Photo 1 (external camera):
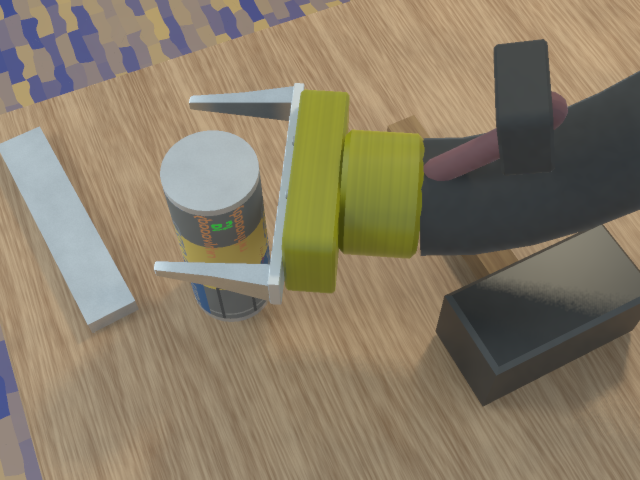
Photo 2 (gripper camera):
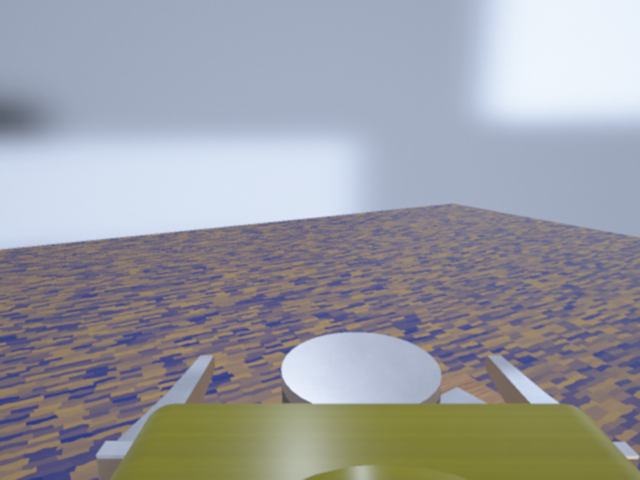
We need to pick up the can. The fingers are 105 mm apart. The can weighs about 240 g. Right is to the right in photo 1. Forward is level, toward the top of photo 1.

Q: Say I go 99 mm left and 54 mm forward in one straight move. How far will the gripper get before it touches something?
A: About 15 mm
